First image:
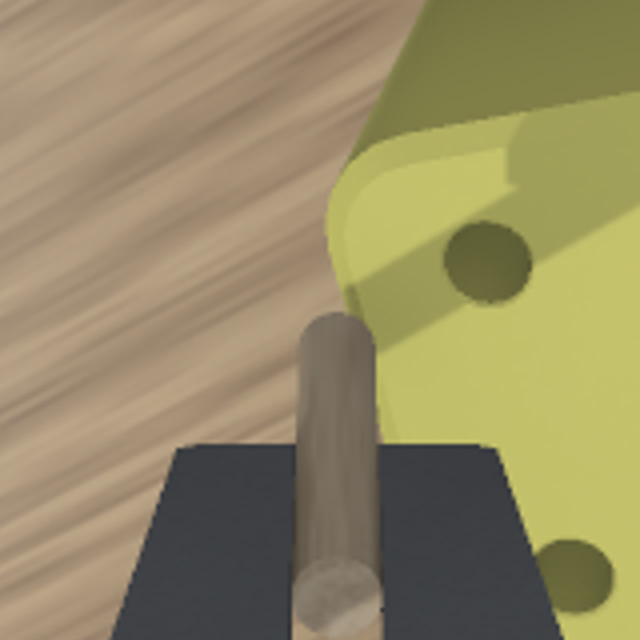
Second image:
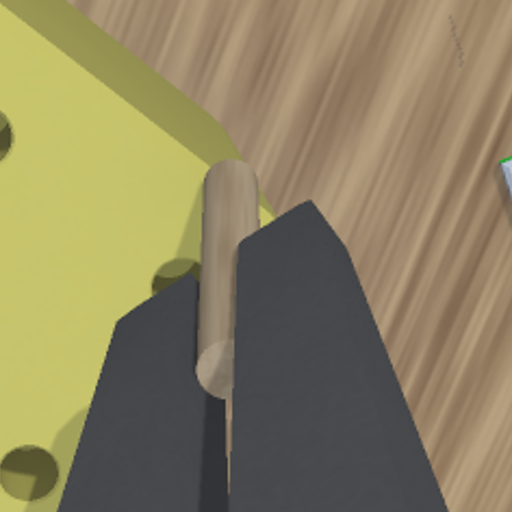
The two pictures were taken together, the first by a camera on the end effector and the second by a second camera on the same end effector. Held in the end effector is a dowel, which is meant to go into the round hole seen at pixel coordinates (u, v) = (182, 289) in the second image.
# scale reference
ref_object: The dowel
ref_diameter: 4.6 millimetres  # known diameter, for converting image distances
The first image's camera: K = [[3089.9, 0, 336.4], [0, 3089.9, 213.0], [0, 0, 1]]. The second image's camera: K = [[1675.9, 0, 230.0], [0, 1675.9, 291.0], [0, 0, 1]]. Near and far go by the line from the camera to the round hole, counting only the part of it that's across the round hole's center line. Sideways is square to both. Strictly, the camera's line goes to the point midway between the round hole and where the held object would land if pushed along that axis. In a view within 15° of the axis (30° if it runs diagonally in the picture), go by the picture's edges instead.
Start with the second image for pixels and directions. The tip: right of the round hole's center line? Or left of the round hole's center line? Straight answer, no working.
Right

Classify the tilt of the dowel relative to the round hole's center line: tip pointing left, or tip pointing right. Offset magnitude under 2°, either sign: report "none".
Right

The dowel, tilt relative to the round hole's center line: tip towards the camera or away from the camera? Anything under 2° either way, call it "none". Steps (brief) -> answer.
Tip at [230, 184]
30 mm back along its center line: [231, 357]
If it were straight, that would be at [289, 294]
The difference has a component of 38.8 px away from the camera
At about 13.8 px/mm, that's 38.8 / 13.8 = 2.8 mm
Its tail end leans asin(2.8 / 30) = 5° that way, so its tip points towards the camera
=> Towards

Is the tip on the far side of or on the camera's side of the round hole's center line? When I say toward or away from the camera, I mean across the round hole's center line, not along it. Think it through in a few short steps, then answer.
The second image: tip at [230, 184], round hole at [182, 289]
The first image: tip at [336, 347], round hole at [487, 264]
Let g be the gap along the axis, d the offset away from the second image's camera, and s the offset to the right in the second image
s ≈ 7.3 mm
In the second image it looks -7.0 mm out along the axis: 0.32 g + 0.94 d - 0.07 s = -7.0
In the first image it looks 7.8 mm out along the axis: 0.44 g - 0.9 d + 0.05 s = 7.8
Solving: g = 1.6 mm, d = -7.5 mm
=> Camera's side
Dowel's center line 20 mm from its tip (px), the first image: [336, 494]
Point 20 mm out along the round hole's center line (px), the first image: [431, 418]
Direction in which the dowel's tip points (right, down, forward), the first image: [0.00, -0.36, 0.93]
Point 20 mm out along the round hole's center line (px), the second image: [209, 369]
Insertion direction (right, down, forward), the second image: [-0.13, -0.31, 0.94]
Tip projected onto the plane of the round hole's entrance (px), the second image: [228, 179]
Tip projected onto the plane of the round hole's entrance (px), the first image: [342, 335]
